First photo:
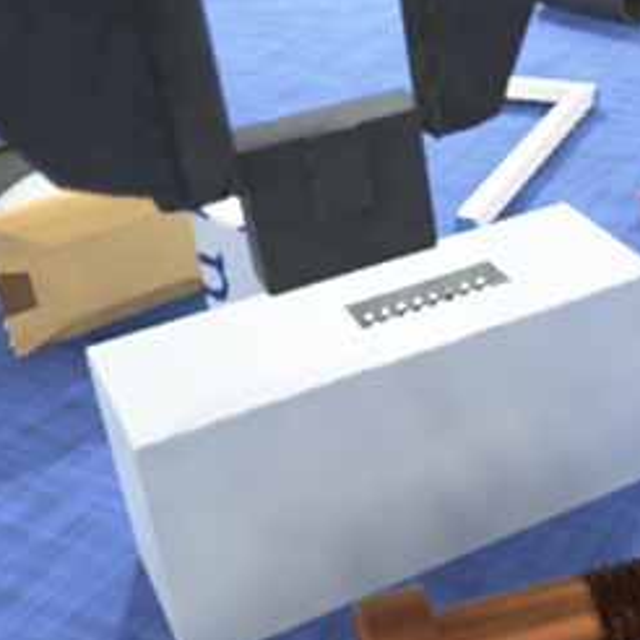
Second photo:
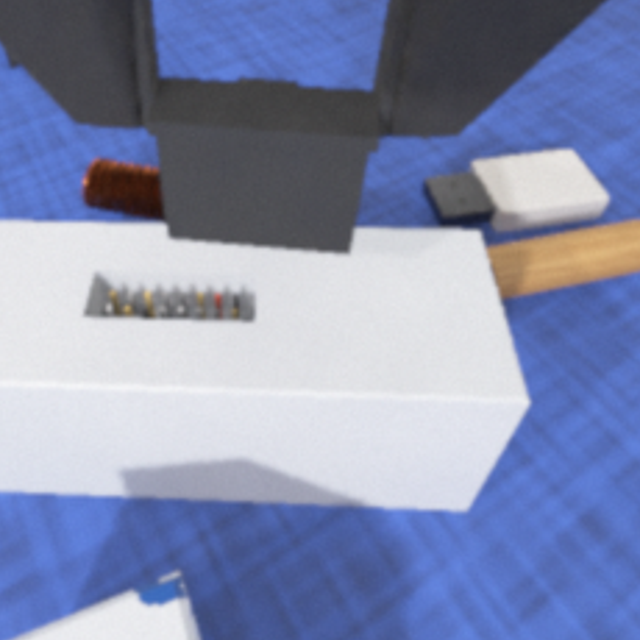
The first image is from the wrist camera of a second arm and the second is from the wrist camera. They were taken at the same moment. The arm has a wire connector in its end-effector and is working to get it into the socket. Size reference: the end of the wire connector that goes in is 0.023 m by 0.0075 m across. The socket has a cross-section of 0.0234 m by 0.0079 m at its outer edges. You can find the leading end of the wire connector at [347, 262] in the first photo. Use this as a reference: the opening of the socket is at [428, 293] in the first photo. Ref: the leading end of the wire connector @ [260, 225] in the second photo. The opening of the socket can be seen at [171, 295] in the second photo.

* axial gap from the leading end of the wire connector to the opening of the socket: 10.7 mm
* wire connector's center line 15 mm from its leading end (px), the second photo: [263, 141]
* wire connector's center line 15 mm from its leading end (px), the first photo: [328, 158]
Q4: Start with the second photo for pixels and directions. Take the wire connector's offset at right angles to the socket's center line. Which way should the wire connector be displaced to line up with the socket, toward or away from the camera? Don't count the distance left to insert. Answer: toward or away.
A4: toward
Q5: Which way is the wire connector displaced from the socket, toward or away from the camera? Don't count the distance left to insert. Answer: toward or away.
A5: away
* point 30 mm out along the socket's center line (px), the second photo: [143, 131]
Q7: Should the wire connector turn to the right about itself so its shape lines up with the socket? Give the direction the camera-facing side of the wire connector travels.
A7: yes
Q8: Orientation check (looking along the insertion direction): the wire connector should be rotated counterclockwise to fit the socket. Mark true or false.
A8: True
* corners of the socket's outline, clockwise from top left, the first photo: [340, 305], [488, 259], [514, 280], [362, 330]
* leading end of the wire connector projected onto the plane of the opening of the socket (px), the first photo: [357, 331]
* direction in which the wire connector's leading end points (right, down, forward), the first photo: [0.08, 0.88, 0.47]
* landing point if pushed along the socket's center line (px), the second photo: [261, 275]
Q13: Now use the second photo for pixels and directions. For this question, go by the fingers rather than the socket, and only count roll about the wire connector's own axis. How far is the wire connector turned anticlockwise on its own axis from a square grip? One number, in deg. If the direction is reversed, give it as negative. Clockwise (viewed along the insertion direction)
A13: -3
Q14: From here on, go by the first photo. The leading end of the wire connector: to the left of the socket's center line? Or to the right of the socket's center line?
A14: left
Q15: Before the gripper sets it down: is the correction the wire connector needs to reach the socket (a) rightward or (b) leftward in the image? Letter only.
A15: a
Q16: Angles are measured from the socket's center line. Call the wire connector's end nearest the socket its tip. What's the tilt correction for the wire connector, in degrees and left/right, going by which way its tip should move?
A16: 2° left
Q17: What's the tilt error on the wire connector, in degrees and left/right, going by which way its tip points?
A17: 2° right
